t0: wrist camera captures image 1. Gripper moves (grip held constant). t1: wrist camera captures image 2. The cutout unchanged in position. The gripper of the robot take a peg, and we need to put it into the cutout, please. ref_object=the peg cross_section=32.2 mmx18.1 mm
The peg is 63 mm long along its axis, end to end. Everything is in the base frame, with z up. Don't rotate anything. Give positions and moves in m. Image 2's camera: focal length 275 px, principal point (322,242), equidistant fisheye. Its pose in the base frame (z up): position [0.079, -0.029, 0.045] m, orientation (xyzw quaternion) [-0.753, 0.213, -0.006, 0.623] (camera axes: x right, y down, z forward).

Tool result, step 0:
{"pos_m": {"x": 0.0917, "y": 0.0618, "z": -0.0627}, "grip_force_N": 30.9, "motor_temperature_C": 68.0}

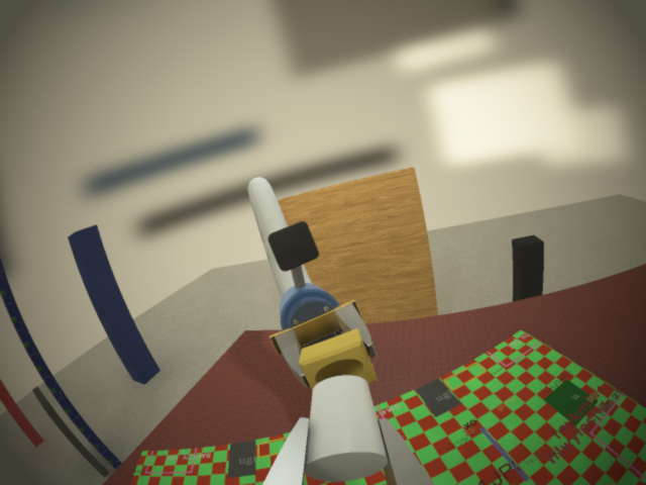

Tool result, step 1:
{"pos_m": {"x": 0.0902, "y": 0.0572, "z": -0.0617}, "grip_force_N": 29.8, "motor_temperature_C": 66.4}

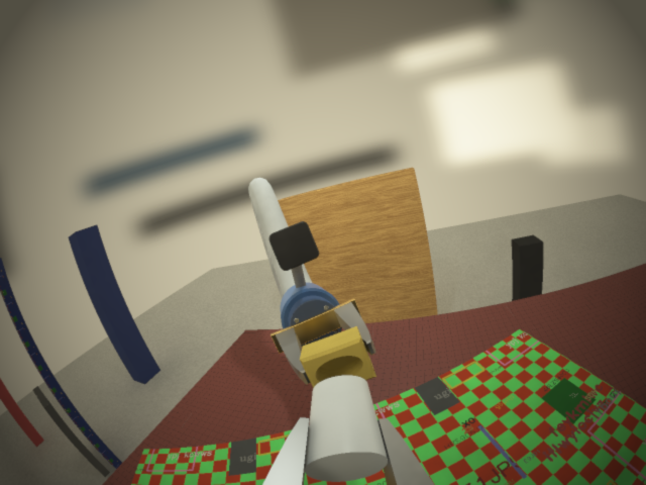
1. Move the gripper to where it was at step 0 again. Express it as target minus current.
{"x": 0.0015, "y": 0.0046, "z": -0.0010}
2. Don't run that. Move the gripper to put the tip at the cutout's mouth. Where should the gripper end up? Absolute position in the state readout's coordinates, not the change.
{"x": 0.0976, "y": 0.0797, "z": -0.0667}
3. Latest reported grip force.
29.8 N
